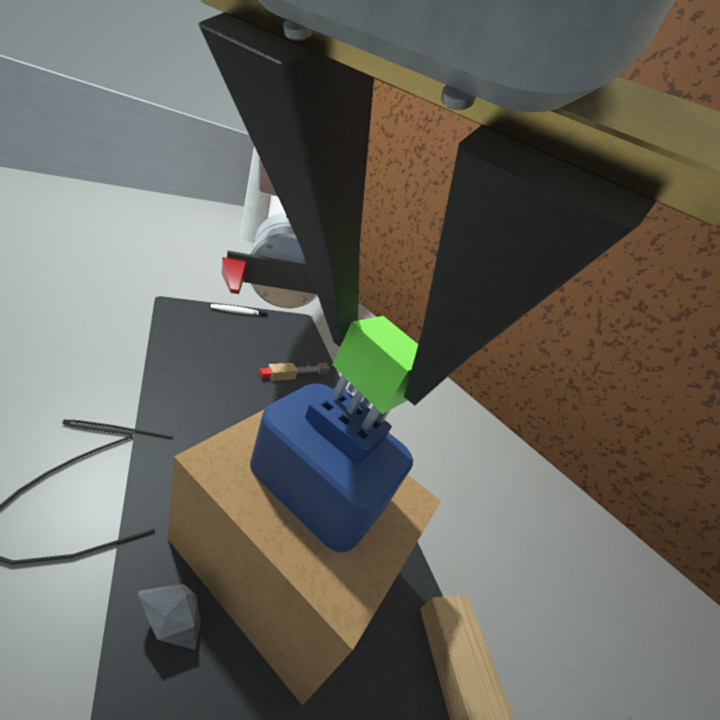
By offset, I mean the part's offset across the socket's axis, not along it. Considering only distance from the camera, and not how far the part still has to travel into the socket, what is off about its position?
It is too far from the camera

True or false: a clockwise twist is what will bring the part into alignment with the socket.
False

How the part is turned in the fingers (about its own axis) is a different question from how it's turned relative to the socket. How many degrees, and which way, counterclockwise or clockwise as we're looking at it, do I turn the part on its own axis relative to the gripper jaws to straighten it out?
8 degrees counterclockwise

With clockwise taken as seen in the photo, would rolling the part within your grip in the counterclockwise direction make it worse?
No

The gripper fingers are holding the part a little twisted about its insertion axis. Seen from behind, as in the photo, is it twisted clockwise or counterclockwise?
Clockwise

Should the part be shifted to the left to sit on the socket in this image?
Yes

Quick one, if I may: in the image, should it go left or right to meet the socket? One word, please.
left

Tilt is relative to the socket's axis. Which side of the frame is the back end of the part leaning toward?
Right

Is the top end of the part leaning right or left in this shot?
Right.
